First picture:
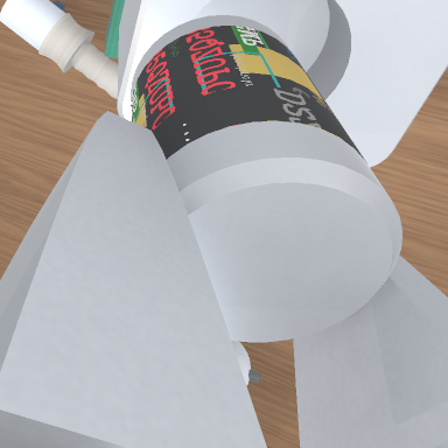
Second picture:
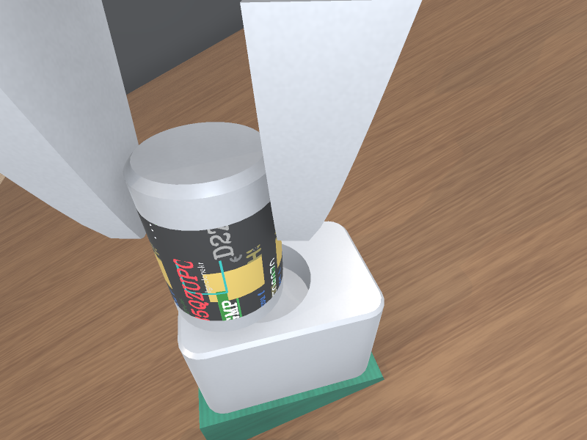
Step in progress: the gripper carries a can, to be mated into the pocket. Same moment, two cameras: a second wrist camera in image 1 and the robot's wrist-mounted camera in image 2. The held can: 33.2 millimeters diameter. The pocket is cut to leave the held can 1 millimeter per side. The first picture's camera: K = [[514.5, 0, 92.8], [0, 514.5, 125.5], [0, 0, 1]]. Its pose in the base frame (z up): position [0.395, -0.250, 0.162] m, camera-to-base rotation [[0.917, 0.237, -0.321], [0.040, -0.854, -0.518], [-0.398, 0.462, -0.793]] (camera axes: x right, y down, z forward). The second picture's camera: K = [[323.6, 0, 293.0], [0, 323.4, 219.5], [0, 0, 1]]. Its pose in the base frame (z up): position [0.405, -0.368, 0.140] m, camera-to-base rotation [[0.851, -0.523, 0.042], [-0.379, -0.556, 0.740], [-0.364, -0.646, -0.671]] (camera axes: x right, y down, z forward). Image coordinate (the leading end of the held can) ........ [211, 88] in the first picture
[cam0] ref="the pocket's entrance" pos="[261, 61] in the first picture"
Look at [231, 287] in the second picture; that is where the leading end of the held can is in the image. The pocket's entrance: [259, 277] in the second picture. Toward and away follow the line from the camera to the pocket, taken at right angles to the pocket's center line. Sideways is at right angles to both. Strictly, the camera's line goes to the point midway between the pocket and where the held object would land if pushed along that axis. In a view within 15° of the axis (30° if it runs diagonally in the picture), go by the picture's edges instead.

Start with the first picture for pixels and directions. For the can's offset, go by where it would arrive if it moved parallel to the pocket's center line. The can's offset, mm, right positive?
-11.2 mm

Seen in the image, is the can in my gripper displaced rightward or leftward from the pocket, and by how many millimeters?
Leftward, 11.2 mm

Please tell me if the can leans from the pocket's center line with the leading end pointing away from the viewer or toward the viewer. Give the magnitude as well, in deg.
away, 1°

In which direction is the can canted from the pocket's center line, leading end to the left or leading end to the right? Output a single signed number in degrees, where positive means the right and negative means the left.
-1

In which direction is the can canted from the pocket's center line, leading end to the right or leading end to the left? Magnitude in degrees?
left, 1°

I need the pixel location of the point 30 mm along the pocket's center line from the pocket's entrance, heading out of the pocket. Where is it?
[303, 147]

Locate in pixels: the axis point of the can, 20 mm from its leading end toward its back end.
[229, 144]

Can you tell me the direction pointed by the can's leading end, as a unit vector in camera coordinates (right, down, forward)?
[0.04, -0.54, 0.84]

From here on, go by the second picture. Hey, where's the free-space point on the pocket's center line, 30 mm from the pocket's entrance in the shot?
[249, 208]

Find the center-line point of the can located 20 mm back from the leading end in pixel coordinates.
[220, 241]

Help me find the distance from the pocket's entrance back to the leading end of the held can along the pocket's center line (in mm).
4.8 mm

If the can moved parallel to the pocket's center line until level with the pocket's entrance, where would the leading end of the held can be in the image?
[233, 297]

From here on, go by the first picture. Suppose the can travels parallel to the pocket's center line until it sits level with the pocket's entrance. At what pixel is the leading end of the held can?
[208, 77]
